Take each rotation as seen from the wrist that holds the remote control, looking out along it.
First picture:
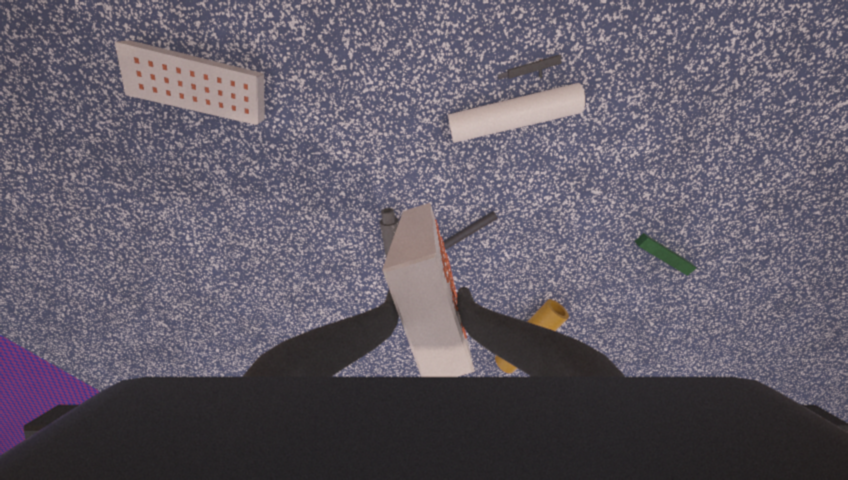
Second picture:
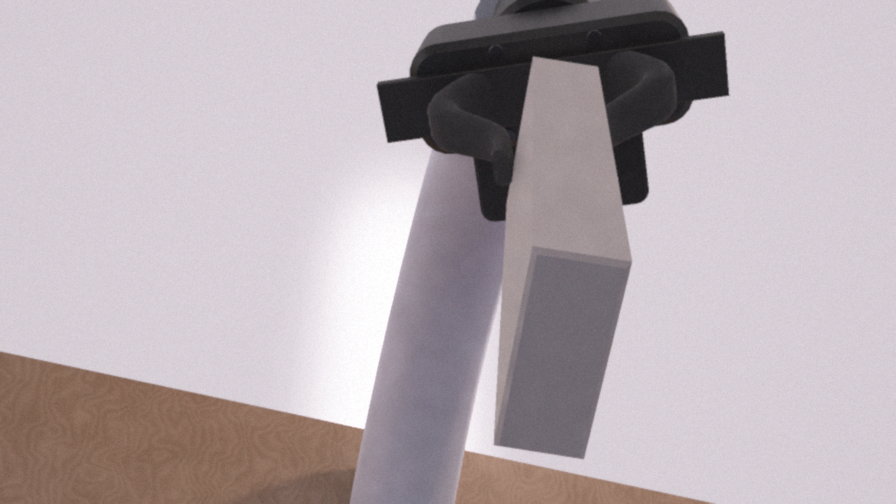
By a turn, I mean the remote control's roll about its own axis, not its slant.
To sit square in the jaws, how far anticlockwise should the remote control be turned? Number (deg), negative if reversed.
-17.7
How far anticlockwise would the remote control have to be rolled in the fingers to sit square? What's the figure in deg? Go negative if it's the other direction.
-17.7
